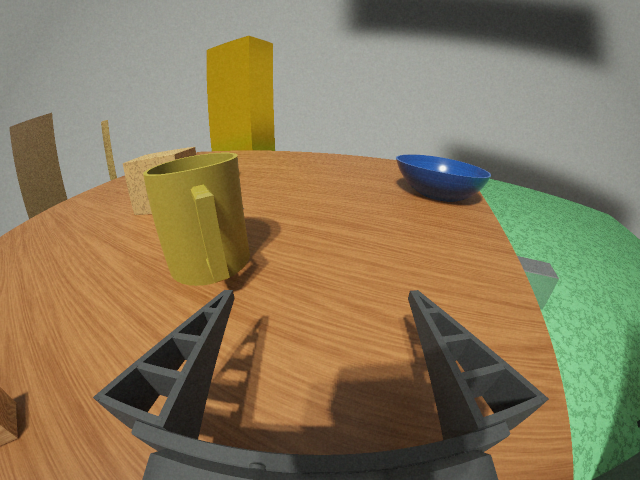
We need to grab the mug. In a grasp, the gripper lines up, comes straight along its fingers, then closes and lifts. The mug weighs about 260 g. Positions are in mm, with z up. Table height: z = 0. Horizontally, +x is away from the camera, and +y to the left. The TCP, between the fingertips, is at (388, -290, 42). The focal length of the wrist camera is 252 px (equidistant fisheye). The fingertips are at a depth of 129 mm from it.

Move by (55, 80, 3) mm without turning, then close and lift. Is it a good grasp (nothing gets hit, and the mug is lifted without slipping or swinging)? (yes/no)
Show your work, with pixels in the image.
Open fingertips: (162, 240) and (274, 240)
Their height above the table: 45 mm
Way in: clear.
The fingers overlap it by 19 mm from their tips.
Width at the pads: 14 mm
Once gripped, the pads press on it head-on.
Weight: about 260 g
Center of mass: (201, 223)
The pads can hold that.
Answer: yes
